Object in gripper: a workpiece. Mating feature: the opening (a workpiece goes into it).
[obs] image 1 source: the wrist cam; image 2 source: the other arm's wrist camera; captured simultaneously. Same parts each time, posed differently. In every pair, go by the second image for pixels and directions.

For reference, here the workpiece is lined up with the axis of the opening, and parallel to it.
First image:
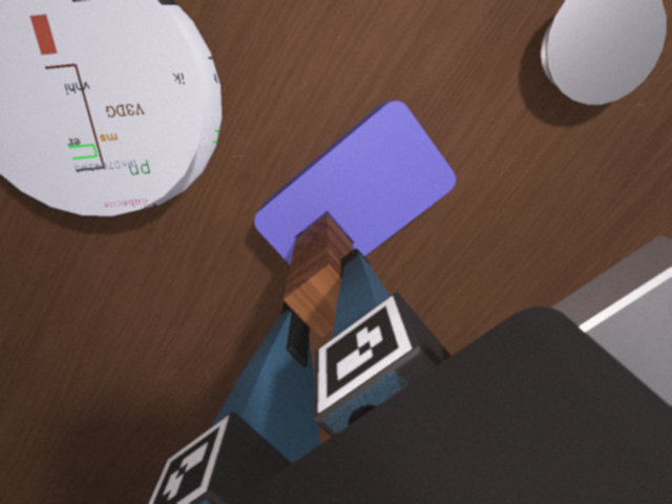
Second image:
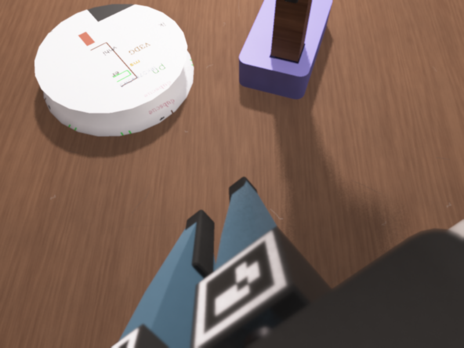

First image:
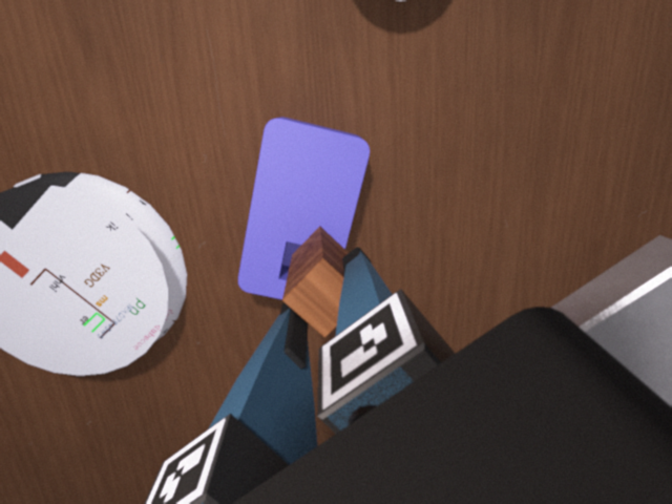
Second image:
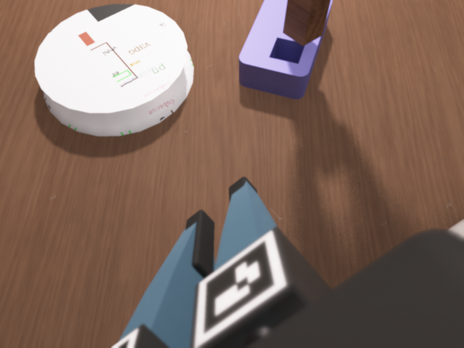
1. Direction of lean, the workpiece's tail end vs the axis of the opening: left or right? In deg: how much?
Right, 1°
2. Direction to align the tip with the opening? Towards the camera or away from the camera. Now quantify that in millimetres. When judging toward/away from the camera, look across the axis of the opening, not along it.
Towards, 8.5 mm
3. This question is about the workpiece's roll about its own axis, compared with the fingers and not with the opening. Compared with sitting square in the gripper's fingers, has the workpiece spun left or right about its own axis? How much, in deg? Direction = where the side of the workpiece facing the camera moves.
Right, 7°
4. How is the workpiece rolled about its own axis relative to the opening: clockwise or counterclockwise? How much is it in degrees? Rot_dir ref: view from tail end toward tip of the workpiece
Clockwise, 31°
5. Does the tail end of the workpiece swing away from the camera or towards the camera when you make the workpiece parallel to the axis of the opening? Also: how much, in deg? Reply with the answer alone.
Towards, 7°
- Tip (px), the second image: [302, 34]
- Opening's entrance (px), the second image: [287, 50]
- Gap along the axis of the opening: 6.6 mm

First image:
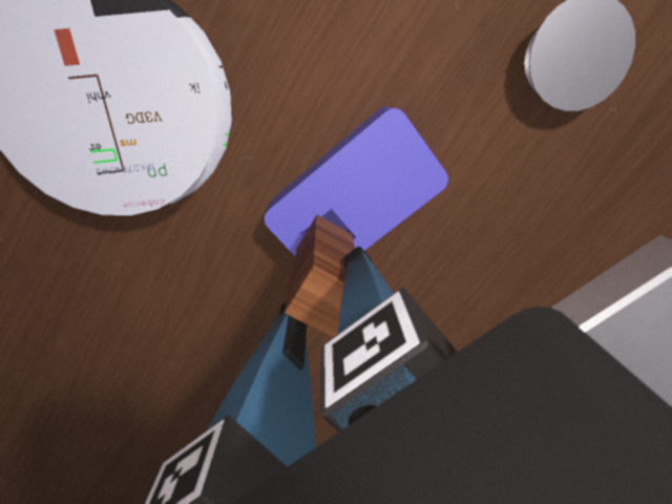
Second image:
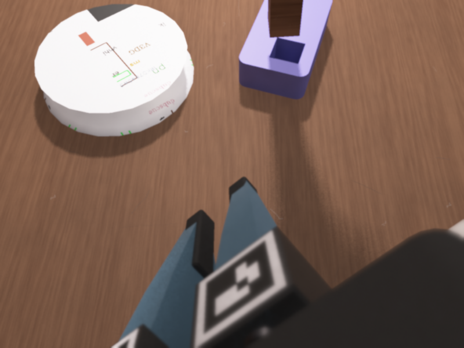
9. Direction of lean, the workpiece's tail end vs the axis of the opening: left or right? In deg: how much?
Left, 3°
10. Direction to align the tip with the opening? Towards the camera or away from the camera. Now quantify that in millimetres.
Towards, 0.6 mm
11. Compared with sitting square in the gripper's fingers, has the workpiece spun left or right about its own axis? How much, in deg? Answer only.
Right, 20°
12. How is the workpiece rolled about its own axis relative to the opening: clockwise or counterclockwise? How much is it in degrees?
Counterclockwise, 20°
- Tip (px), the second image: [283, 27]
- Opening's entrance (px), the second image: [287, 50]
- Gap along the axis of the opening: 17.3 mm

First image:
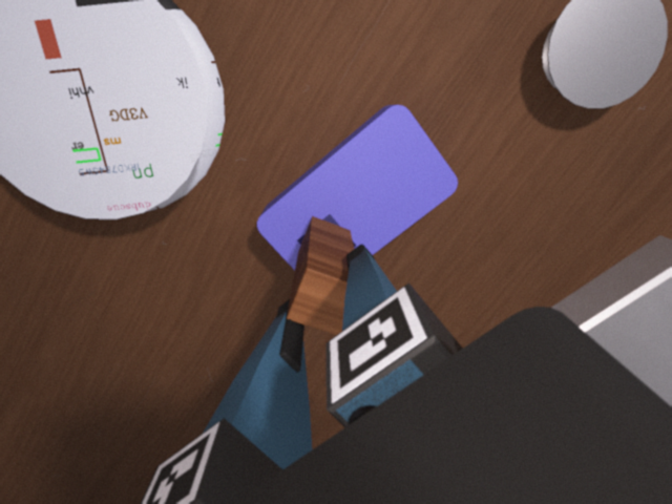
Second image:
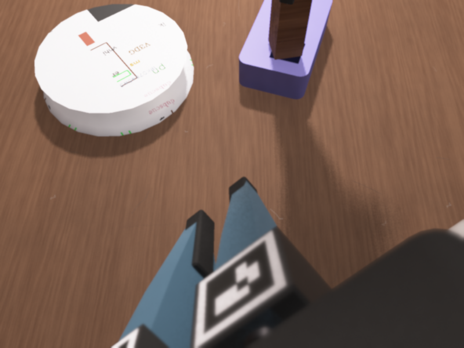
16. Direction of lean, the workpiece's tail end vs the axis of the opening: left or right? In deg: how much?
0°
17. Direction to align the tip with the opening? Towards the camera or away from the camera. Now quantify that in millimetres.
Towards, 0.2 mm
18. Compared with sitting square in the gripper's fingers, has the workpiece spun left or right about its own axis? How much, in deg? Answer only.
Right, 29°
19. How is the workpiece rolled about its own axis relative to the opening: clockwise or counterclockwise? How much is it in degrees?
Counterclockwise, 29°
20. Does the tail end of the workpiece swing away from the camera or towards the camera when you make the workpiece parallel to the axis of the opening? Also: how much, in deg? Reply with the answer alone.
0°
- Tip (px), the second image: [284, 48]
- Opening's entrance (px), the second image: [287, 50]
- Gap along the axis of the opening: 1.4 mm

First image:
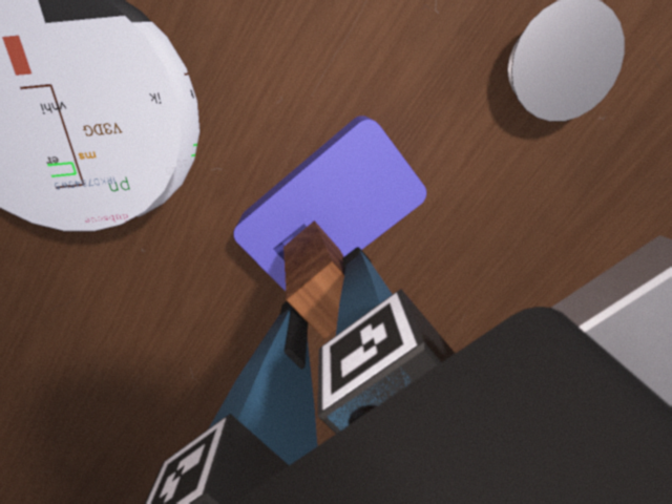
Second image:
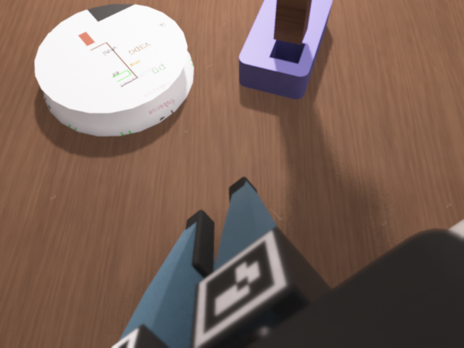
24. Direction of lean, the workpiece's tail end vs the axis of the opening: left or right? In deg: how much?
Left, 1°
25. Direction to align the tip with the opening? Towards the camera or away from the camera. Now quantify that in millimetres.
Towards, 6.3 mm
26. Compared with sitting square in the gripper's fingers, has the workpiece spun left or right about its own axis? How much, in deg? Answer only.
0°
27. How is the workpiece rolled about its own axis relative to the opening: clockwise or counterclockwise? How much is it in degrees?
0°
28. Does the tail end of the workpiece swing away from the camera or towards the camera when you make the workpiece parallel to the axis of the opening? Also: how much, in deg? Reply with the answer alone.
Towards, 7°
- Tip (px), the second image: [290, 34]
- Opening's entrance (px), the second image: [287, 50]
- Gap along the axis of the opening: 7.5 mm

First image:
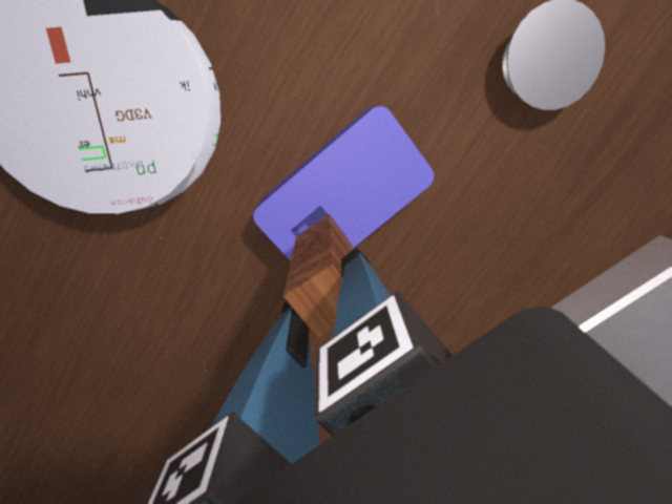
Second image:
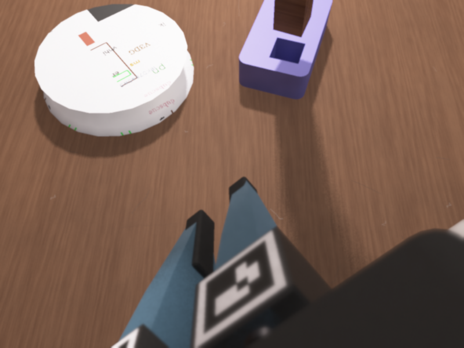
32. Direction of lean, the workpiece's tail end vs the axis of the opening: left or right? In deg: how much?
Left, 2°
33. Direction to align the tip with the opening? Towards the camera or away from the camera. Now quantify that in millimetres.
Towards, 2.1 mm
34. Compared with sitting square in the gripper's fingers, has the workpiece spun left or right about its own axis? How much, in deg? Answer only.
Left, 5°
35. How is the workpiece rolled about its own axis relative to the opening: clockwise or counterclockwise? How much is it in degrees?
Clockwise, 5°
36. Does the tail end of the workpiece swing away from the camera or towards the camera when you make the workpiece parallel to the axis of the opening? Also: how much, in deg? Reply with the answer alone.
Away, 4°
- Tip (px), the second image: [292, 23]
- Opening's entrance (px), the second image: [287, 50]
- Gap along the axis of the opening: 19.3 mm
